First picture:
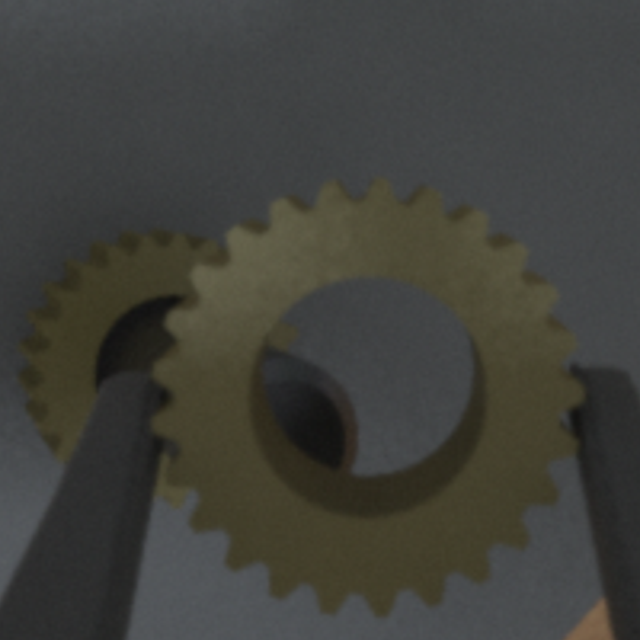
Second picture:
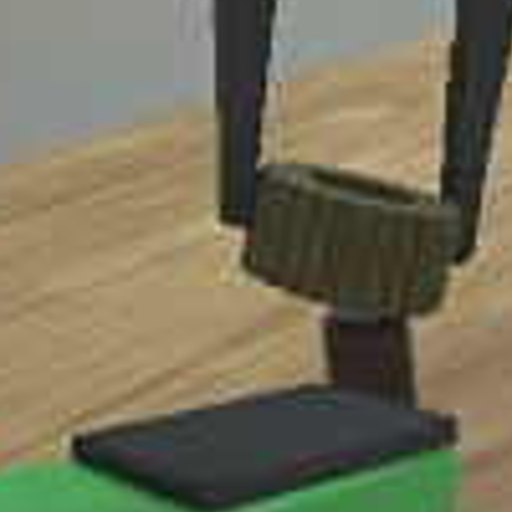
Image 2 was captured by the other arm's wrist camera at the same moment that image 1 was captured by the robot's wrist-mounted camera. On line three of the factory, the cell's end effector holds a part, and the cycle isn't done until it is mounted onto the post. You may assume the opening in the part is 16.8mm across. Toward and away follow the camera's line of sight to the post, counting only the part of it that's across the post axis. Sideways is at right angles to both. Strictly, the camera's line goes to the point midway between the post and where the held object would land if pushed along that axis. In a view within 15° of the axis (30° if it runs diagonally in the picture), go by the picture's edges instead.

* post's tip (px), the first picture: (284, 444)
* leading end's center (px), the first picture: (368, 368)
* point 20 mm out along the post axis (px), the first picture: (358, 492)
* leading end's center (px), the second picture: (340, 286)
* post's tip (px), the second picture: (364, 308)
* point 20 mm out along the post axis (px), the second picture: (353, 181)
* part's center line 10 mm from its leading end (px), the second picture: (355, 220)
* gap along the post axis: 6 mm
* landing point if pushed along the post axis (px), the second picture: (344, 327)
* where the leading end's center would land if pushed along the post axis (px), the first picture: (344, 359)
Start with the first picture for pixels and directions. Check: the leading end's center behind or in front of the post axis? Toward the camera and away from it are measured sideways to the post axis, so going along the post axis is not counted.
behind
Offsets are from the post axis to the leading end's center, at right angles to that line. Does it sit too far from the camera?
Yes.
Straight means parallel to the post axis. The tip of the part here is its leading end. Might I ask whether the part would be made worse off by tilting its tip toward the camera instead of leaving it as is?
No
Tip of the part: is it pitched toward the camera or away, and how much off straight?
Away, 16°
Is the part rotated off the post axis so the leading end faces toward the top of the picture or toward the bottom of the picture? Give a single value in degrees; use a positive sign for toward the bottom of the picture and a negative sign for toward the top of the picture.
-9
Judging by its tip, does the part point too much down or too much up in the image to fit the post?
up
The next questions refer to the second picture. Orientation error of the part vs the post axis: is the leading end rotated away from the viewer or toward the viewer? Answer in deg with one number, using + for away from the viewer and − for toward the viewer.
-5
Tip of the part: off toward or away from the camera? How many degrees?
Toward, 5°
